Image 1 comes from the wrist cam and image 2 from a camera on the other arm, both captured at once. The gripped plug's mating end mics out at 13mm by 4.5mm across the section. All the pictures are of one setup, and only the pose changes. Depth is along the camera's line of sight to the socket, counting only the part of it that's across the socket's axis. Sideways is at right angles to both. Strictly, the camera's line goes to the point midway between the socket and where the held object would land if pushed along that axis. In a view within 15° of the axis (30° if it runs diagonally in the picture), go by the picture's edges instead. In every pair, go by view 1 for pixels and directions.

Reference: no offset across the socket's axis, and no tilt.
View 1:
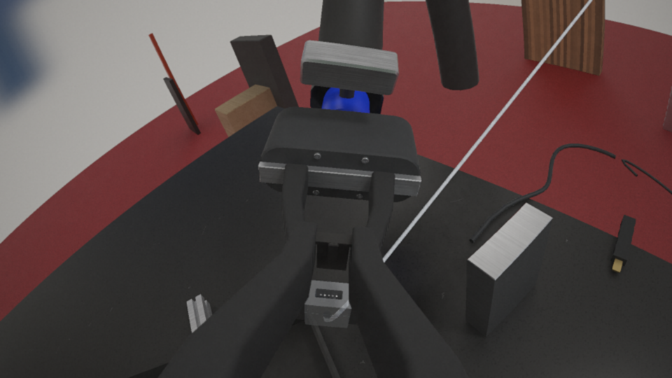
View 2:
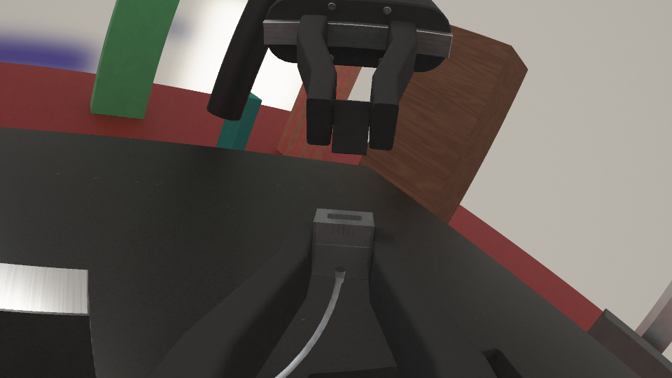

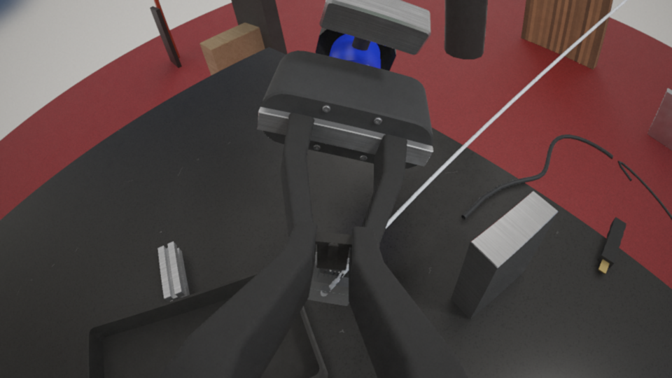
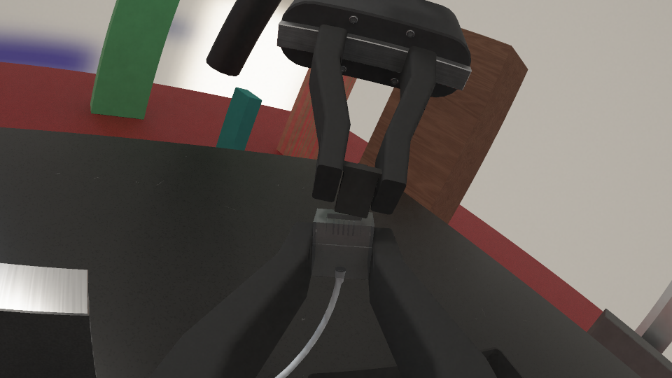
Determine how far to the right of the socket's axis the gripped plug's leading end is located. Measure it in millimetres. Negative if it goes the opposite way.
-2.5

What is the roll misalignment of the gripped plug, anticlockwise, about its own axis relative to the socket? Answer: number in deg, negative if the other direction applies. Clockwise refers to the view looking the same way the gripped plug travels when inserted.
1

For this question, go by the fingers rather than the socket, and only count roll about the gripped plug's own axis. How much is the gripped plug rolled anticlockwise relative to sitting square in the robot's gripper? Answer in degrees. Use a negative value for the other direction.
0

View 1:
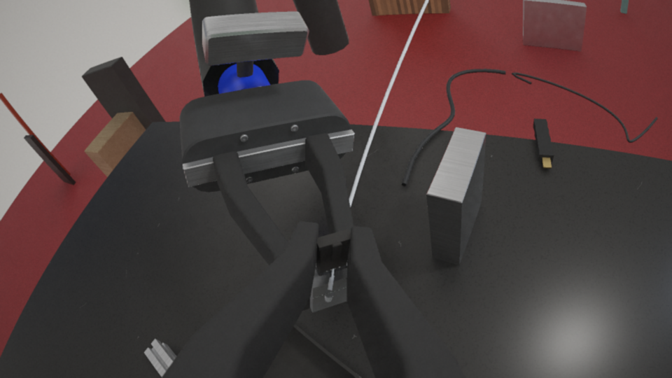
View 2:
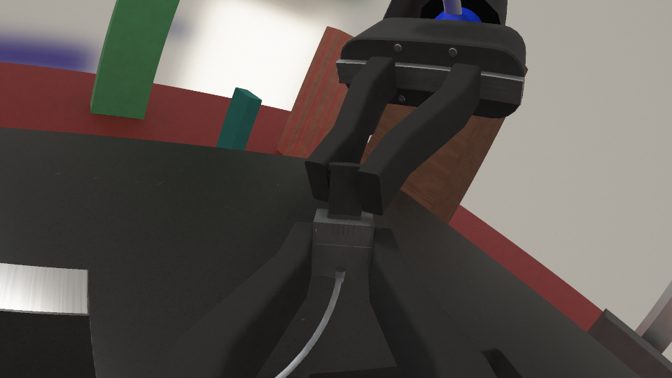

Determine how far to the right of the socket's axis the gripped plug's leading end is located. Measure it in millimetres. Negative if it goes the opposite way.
0.0

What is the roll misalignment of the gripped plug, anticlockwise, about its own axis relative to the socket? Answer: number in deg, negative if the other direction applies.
0

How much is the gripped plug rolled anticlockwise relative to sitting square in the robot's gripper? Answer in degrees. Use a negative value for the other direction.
26

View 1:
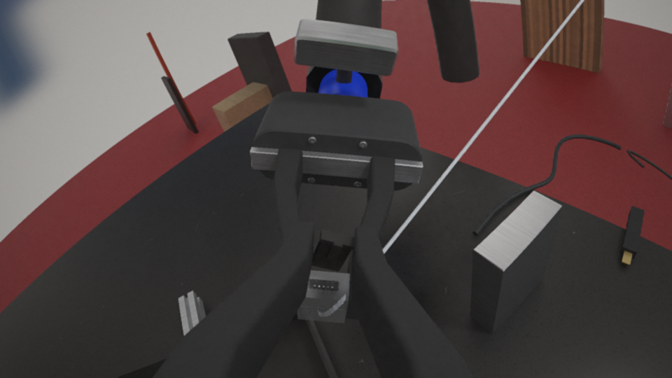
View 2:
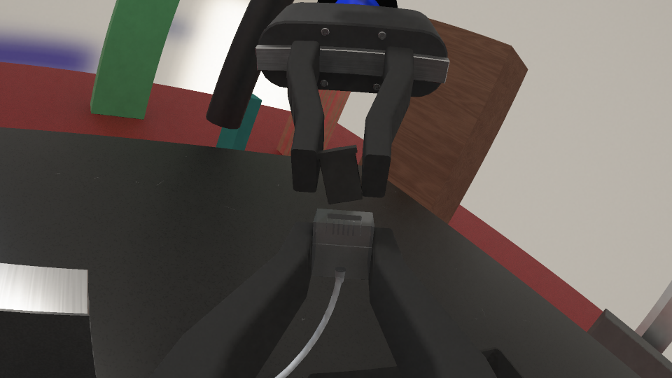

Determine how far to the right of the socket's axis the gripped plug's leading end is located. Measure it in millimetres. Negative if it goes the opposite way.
0.1

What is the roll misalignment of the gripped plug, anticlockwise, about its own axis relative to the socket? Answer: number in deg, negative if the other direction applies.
0

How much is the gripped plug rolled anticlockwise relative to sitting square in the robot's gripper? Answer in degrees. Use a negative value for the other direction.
0
